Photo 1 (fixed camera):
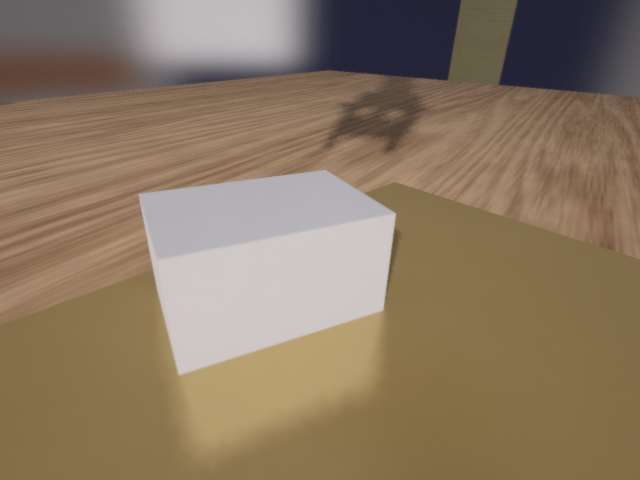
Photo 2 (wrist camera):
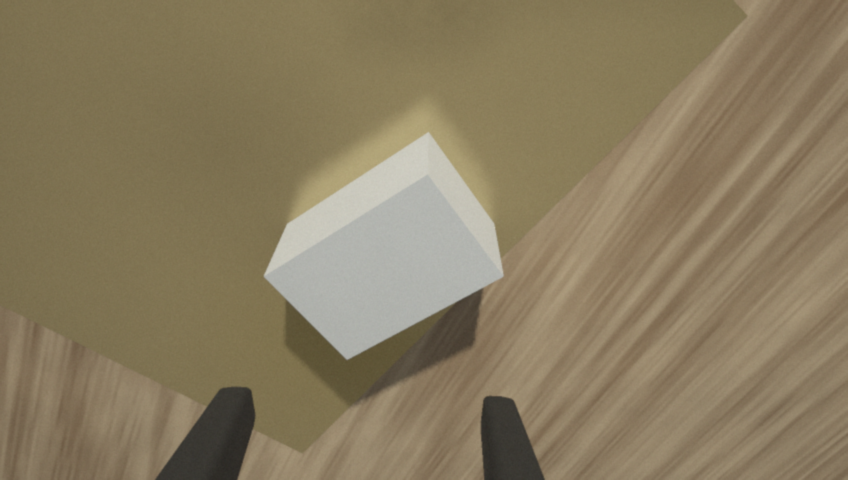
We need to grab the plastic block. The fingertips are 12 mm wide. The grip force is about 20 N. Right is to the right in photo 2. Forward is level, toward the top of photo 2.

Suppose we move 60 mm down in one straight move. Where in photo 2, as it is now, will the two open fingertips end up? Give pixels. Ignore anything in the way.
(307, 251) and (467, 257)

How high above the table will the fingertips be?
107 mm

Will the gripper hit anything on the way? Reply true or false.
false
